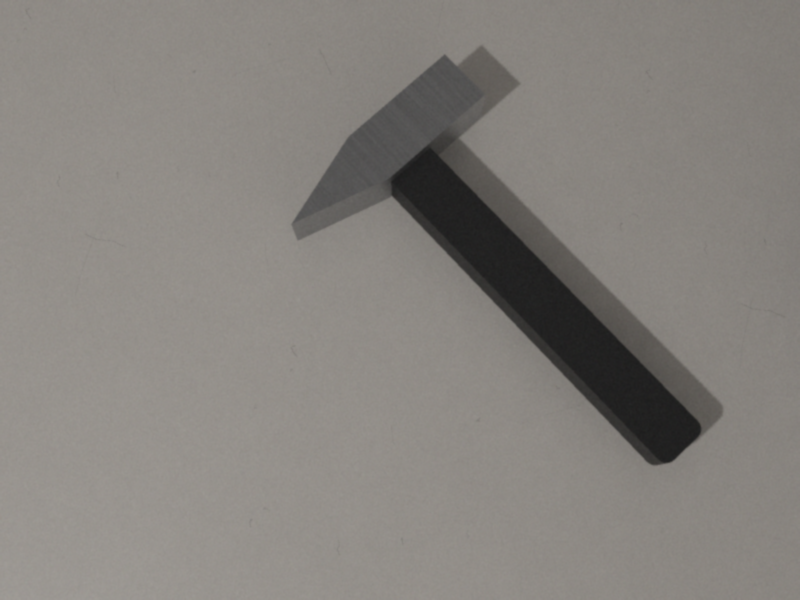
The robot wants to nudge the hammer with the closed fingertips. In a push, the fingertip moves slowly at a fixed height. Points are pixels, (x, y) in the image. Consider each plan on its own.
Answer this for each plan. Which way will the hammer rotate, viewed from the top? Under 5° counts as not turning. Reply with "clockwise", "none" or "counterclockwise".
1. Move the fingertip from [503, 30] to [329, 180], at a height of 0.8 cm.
counterclockwise
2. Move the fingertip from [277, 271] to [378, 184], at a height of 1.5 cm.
clockwise
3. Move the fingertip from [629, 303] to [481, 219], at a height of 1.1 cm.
clockwise
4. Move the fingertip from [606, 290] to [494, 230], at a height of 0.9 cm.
clockwise
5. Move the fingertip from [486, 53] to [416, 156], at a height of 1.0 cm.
none
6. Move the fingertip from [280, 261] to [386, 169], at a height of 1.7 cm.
clockwise
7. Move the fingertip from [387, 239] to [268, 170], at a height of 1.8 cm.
clockwise
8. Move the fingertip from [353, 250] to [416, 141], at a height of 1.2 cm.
none
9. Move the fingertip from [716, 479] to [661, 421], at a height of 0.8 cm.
none
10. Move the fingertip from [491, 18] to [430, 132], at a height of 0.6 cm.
none
